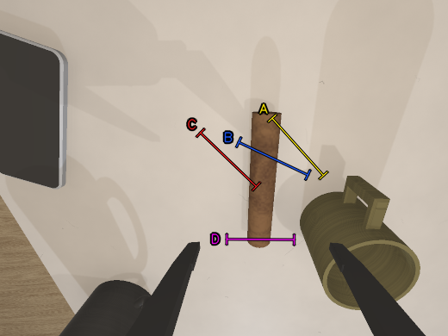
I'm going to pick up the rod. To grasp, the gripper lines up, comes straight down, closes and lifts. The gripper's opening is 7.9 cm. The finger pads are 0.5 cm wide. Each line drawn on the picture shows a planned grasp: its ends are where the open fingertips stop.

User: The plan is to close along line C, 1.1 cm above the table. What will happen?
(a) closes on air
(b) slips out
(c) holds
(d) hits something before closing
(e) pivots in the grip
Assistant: d
